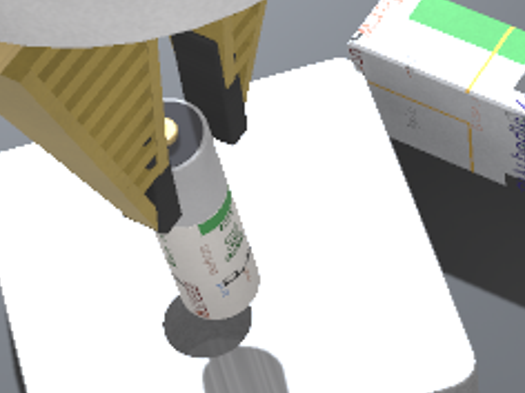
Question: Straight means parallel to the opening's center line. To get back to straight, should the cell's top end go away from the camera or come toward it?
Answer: Away
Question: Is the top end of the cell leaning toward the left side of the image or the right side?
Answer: Left side
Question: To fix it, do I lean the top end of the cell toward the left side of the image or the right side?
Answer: Right side
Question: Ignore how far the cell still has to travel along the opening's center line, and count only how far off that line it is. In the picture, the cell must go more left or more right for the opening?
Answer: More left
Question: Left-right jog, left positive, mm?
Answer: 3.5 mm
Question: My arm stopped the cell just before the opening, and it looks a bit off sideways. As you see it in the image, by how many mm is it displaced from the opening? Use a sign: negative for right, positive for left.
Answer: -3.5 mm
